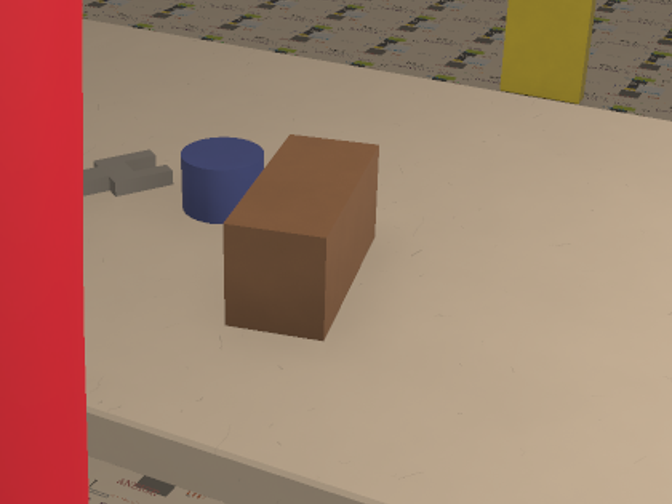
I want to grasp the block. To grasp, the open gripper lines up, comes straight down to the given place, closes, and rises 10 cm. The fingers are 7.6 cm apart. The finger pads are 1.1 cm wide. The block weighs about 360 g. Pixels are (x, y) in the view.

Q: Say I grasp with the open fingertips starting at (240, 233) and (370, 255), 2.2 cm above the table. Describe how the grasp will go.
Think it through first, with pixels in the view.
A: Way in: clear.
The fingers overlap it by 3.8 cm from their tips.
Width at the pads: 5.3 cm
Once gripped, the pads press on it head-on.
Weight: about 360 g
Center of mass: (305, 230), 0.2 cm horizontally from the middle of where it's gripped
The pads can hold that.
Answer: It's held firmly, and lifts cleanly.
